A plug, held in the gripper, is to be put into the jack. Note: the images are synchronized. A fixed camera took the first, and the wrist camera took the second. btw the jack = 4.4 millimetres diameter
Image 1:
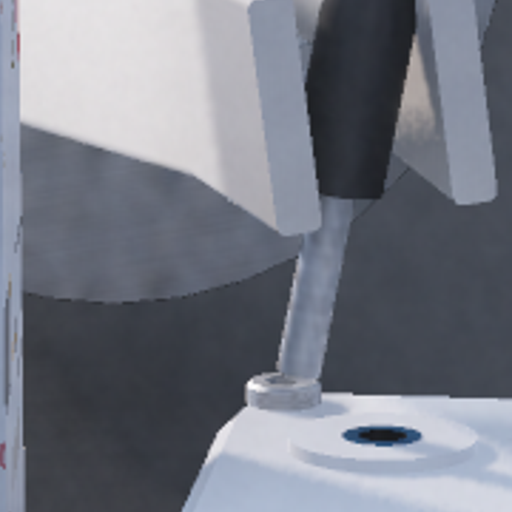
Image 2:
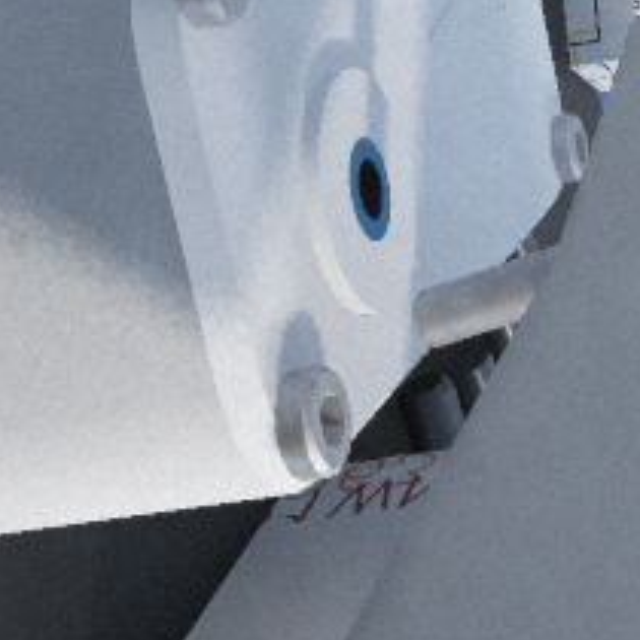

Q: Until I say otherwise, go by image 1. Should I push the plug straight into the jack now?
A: Not yet. Swing the plug's rear end 11° left, pivoting on its tip. Shift the plug 8 mm right and 6 mm toward the camera. Then guide it straight in.
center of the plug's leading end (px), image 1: x=297, y=378
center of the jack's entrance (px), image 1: x=382, y=435
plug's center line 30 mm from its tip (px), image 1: x=360, y=57
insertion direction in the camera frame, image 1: [-0.03, 0.96, 0.26]
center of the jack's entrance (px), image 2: x=370, y=189
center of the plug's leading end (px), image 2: x=422, y=320
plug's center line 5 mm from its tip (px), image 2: x=489, y=298
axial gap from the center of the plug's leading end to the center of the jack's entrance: 4 mm
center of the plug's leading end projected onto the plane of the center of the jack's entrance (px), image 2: x=368, y=328
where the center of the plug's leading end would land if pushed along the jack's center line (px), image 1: x=296, y=418
